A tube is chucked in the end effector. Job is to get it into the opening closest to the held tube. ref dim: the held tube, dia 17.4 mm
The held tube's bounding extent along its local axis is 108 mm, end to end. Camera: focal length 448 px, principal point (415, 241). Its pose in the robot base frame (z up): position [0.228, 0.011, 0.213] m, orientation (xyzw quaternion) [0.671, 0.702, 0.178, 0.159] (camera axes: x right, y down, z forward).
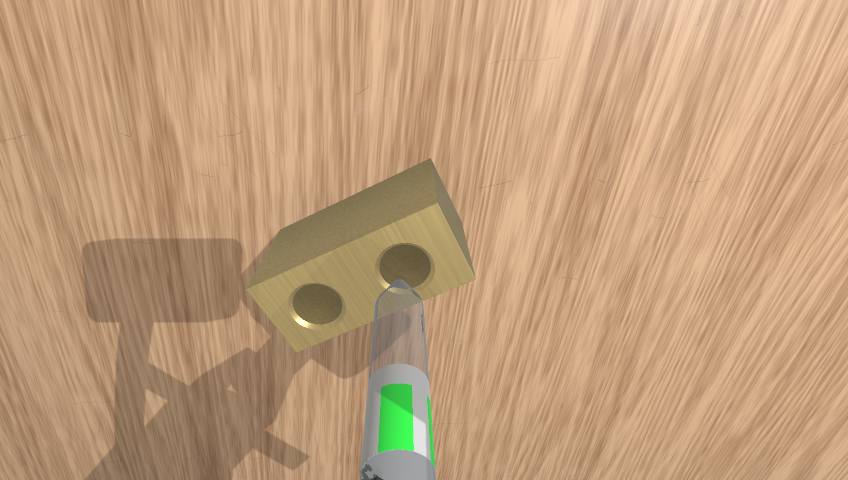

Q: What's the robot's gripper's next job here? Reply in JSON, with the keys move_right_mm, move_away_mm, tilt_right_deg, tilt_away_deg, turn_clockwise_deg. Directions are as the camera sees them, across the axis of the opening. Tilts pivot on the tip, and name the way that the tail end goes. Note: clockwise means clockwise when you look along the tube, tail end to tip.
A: {"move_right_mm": 2.1, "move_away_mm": -1.3, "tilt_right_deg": -1, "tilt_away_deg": 0, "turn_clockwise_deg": 0}
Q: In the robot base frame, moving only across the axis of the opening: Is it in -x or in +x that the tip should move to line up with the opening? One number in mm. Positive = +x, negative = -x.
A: -1
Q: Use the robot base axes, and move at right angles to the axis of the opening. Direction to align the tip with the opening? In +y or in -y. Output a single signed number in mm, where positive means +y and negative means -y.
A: 2
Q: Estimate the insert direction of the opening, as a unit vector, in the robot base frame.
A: [0.00, 0.00, -1.00]
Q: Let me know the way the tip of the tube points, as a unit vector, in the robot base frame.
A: [0.01, -0.01, -1.00]
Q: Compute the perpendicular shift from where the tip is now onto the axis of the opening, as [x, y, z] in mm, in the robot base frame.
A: [-1.3, 2.1, 0.0]
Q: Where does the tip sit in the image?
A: (399, 283)
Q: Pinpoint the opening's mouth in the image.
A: (405, 269)
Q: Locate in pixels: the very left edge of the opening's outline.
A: (379, 268)
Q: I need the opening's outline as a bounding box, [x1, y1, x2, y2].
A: [379, 246, 430, 291]
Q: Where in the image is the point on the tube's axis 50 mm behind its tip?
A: (398, 376)
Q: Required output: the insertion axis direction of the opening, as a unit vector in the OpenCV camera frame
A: [-0.02, -0.46, 0.89]
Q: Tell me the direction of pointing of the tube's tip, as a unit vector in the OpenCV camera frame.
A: [-0.03, -0.46, 0.89]
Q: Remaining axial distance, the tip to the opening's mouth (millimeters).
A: 9 mm
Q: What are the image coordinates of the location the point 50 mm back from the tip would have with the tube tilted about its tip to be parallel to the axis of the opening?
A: (396, 377)
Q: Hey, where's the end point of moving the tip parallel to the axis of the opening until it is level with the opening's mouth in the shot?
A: (399, 272)
